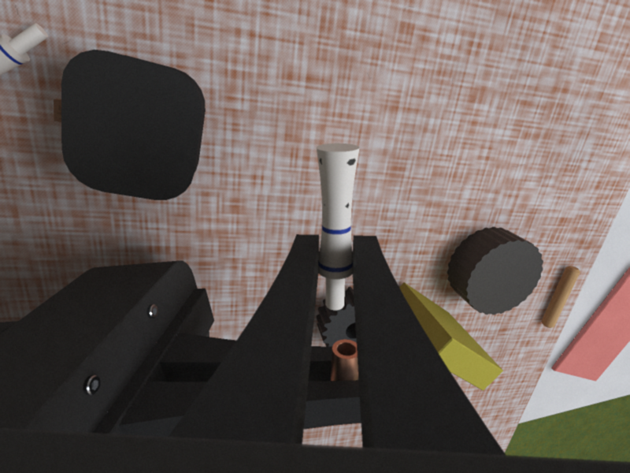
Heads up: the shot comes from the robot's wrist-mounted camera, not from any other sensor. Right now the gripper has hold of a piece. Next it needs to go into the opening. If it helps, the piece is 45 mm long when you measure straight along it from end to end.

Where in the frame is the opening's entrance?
(346, 348)
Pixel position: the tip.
(334, 304)
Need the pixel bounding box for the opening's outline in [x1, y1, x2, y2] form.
[337, 342, 356, 355]
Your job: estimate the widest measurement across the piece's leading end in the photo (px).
18 px
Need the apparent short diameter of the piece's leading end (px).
11 px
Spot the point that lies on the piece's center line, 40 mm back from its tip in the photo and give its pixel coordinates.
(337, 167)
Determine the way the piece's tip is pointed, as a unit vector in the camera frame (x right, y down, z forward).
[0.01, 0.90, 0.43]
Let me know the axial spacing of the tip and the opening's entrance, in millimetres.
15.4 mm
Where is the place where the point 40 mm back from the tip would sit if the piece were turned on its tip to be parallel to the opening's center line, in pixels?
(342, 166)
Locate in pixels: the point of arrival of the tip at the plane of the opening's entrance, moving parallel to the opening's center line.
(332, 347)
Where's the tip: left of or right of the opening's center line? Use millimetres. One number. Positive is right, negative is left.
-4.3
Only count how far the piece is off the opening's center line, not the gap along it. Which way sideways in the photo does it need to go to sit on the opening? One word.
right
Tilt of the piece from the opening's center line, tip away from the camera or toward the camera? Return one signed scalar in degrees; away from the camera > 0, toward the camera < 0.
2
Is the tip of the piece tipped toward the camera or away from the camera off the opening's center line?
away
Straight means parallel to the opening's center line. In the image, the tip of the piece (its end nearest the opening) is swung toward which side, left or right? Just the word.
right
